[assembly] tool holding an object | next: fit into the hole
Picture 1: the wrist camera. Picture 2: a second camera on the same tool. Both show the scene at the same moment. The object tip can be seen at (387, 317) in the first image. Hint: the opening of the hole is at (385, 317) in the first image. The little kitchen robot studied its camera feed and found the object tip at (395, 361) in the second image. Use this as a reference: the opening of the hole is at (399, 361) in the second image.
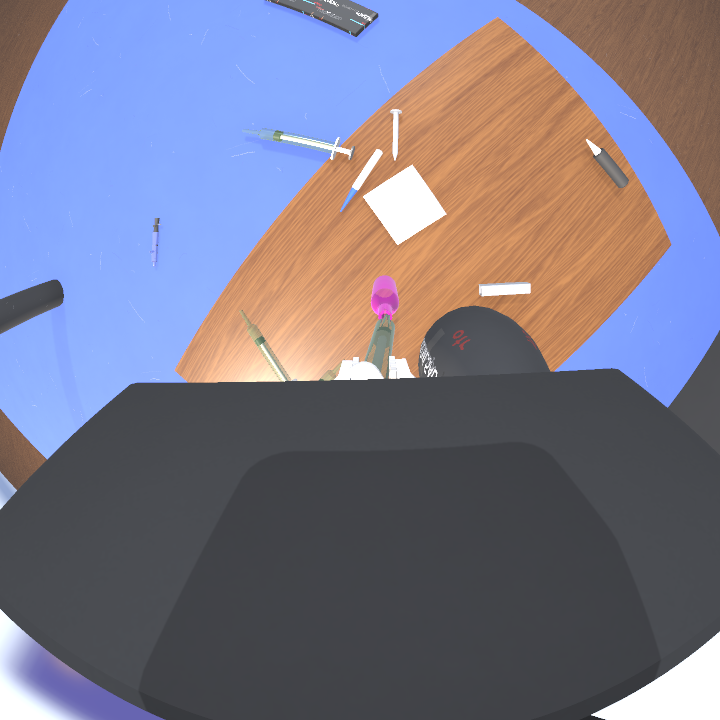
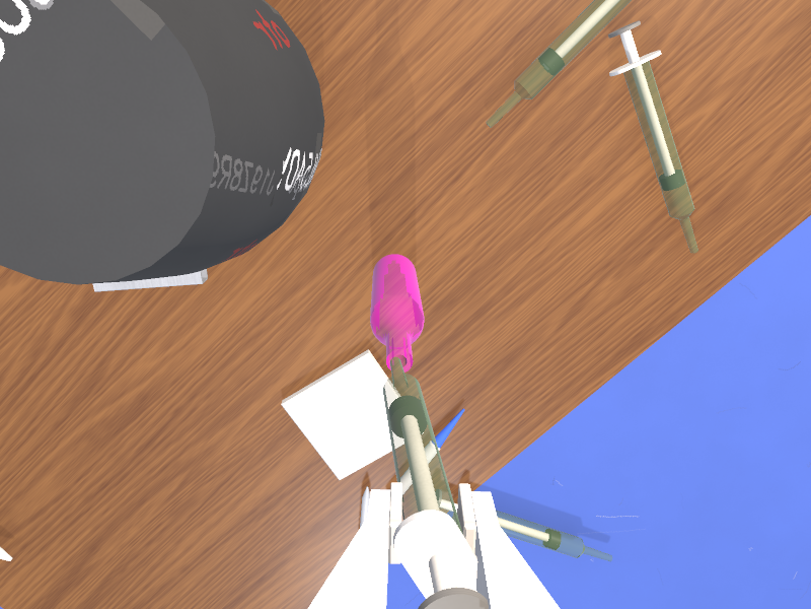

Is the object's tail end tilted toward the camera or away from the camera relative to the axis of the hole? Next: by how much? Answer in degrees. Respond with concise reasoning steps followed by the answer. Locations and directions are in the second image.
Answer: If it were straight, the object would be seen about 24° from end-on
It's seen about 24° from end-on
Its tail end leans 24 - 24 = 0°
Answer: 0°
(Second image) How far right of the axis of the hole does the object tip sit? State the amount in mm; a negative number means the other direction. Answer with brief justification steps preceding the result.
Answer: Leading end at (395, 361), hole at (399, 361)
Gap along the axis ≈ 0.3 mm
Pushed straight in, it lands at (395, 361)
Its miss has a component of 4.2 px left
Scale that way ≈ 3.03 px/mm
Offset = 4.2 / 3.03 = 1.4 mm
Answer: -1.4
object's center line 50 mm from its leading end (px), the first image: (381, 346)
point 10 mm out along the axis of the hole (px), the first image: (385, 321)
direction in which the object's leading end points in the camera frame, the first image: [0.14, -0.40, 0.90]
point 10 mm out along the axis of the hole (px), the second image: (400, 374)
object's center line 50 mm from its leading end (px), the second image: (413, 441)
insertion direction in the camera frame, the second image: [-0.03, -0.31, 0.95]
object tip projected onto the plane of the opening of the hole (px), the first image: (387, 317)
